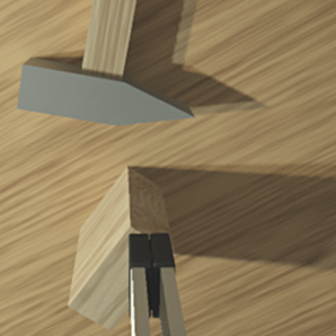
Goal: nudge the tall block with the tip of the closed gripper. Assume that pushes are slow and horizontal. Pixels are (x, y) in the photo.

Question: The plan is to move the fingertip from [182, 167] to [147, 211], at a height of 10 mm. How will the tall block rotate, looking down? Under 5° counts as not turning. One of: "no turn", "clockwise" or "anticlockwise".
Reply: clockwise

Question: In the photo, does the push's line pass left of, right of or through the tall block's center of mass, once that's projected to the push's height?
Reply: Right of it

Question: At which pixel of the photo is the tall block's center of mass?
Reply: [120, 239]
